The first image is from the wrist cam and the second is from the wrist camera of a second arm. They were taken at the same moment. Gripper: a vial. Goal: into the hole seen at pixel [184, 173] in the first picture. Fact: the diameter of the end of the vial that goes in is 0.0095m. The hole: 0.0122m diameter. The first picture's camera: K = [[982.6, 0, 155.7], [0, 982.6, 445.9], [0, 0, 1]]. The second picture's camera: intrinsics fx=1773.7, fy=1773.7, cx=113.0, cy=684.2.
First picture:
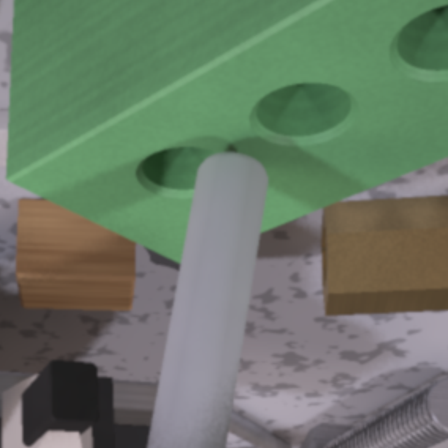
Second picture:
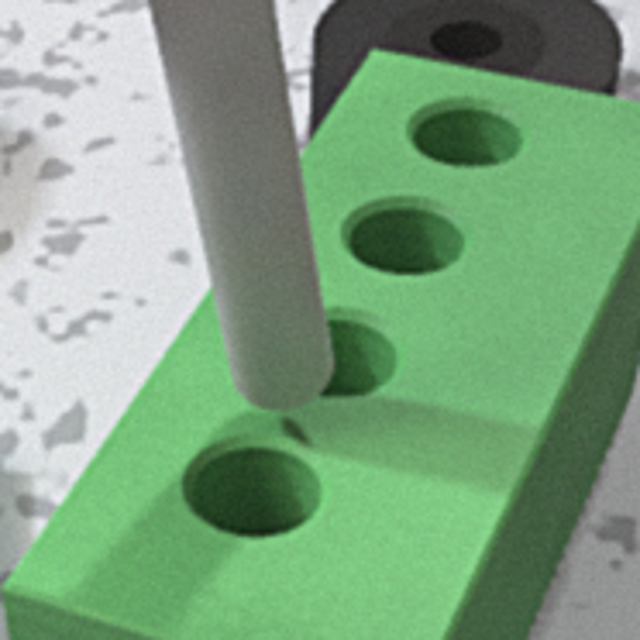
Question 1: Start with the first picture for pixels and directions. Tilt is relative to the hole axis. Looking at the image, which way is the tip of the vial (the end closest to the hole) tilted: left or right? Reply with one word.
right
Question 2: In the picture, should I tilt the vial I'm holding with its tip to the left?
Yes
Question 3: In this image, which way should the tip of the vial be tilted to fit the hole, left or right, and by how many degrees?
Left, 10 degrees
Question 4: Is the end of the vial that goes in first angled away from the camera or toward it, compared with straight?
away
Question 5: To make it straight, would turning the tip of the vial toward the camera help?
Yes
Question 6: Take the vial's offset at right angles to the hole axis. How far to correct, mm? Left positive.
6.8 mm
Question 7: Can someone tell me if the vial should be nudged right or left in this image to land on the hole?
It should be nudged left.
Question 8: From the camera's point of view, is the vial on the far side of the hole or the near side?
The near side
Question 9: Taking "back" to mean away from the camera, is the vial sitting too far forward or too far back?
too far forward
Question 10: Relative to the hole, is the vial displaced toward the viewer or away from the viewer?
Toward the viewer
